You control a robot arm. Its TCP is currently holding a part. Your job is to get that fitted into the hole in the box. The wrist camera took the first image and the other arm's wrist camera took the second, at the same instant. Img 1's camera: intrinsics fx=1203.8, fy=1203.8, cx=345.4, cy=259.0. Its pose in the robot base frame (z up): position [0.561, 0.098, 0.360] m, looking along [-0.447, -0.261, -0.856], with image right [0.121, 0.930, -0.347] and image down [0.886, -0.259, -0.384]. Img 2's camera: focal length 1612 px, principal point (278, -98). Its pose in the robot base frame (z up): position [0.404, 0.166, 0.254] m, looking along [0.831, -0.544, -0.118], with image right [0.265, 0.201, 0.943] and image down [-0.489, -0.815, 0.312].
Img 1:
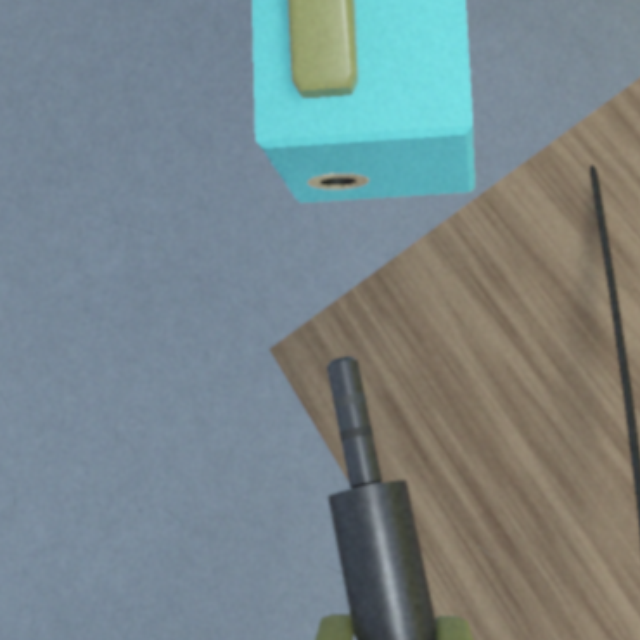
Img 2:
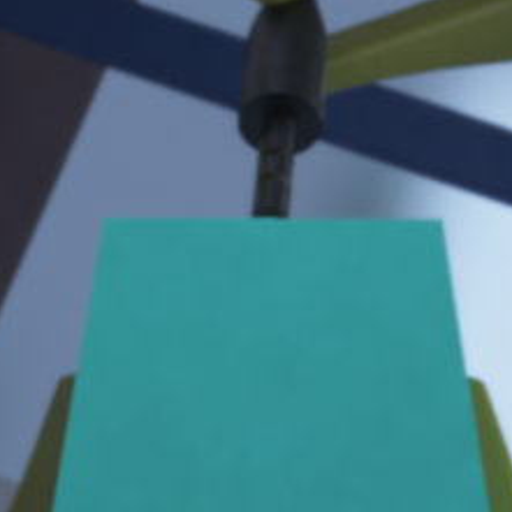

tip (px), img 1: (341, 359)
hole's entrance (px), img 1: (338, 181)
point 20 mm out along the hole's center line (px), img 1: (344, 357)
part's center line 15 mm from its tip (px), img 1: (369, 498)
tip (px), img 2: (269, 225)
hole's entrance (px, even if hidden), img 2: (233, 372)
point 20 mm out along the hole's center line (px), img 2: (239, 227)
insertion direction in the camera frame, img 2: [0.00, 0.40, -0.92]
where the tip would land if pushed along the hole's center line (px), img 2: (267, 373)
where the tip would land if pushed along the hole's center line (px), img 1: (334, 175)
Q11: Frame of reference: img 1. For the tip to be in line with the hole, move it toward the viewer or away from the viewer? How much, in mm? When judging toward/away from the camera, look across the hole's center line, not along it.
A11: 2.8 mm away
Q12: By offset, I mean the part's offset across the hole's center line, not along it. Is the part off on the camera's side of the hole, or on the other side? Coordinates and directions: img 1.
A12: the camera's side
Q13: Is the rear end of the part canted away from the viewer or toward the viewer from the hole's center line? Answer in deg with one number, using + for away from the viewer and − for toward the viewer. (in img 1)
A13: -4.8
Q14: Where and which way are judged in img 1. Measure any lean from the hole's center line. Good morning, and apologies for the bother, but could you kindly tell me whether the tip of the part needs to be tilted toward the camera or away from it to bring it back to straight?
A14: Toward
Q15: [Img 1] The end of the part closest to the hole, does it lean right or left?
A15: It leans left.
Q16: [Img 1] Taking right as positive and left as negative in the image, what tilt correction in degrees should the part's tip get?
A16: 9.0°
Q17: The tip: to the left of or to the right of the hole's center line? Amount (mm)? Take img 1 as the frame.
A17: 0.4 mm left
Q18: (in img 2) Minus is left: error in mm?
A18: 2.8 mm
